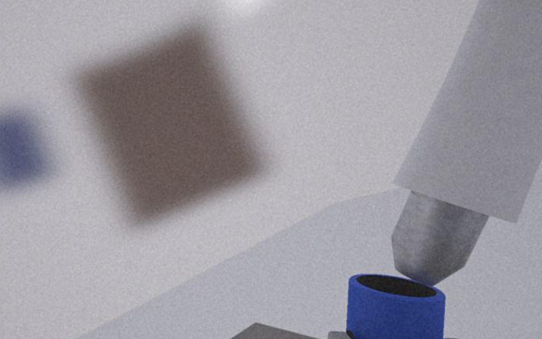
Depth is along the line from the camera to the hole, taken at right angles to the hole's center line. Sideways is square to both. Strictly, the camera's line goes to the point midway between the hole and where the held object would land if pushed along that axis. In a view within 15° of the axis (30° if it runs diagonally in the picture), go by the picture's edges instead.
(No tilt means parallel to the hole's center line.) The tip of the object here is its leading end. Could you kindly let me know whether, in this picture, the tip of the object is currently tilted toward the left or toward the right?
The tip is tilted toward the left.
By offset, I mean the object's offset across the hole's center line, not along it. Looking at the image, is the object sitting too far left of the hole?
No
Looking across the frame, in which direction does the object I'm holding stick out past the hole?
To the right.
